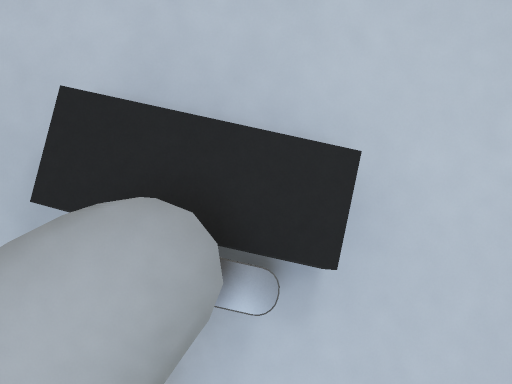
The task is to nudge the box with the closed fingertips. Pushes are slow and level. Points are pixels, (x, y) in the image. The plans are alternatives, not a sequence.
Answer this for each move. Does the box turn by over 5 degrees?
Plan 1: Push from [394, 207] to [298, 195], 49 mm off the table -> No
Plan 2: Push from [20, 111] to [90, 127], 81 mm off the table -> No
